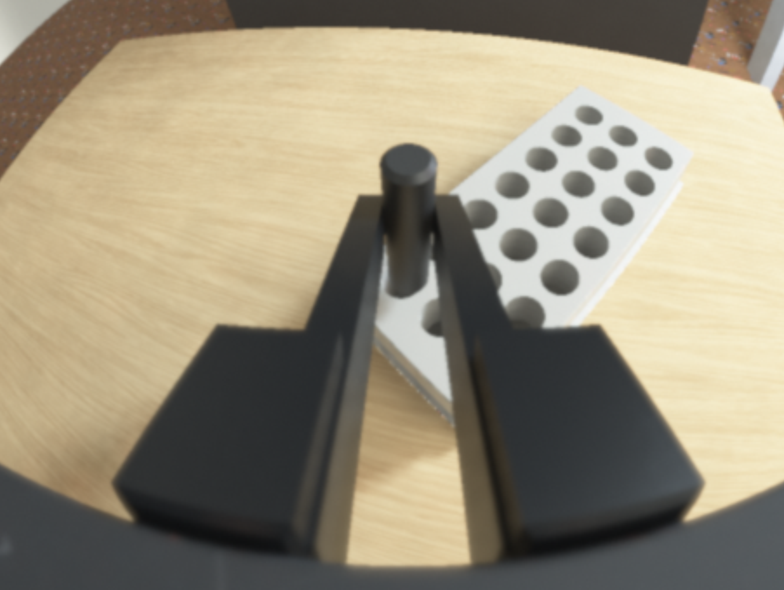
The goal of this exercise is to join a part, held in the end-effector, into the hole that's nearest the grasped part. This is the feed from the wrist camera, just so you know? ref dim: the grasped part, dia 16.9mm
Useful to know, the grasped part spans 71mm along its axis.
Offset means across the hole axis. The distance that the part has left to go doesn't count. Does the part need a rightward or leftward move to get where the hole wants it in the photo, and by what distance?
Leftward, 2.8 mm

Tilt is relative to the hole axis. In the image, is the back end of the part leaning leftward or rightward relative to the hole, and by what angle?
Rightward, 6°

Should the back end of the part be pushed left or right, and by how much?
Left, 6°

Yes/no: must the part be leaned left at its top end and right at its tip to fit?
yes

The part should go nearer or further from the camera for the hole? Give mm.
Further, 4.3 mm.
